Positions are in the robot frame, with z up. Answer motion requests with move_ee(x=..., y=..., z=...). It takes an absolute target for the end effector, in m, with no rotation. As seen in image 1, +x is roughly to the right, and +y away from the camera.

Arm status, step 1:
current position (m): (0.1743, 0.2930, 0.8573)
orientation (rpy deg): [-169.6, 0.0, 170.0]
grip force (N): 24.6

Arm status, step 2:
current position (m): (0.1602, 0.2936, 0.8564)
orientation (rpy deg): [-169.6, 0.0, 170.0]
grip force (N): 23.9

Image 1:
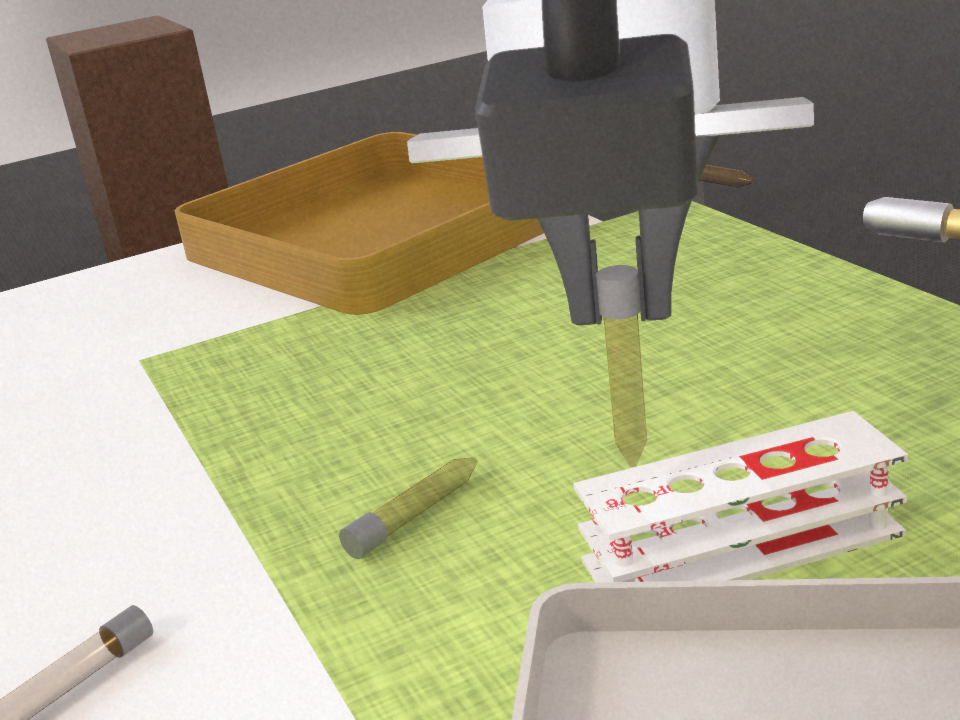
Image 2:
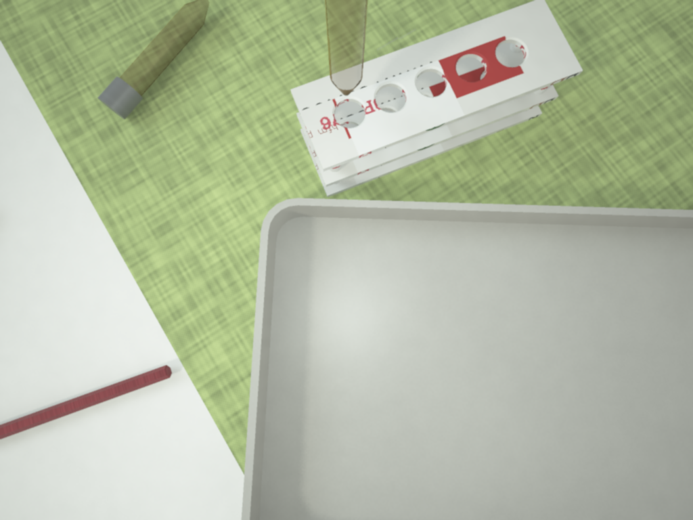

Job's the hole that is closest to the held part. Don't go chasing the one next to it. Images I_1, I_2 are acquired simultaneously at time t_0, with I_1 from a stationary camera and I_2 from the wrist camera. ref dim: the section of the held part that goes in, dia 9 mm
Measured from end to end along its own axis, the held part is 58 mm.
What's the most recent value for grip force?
23.9 N

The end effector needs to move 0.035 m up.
move_ee(x=0.1602, y=0.2936, z=0.8914)

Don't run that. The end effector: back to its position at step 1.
move_ee(x=0.1743, y=0.2930, z=0.8573)
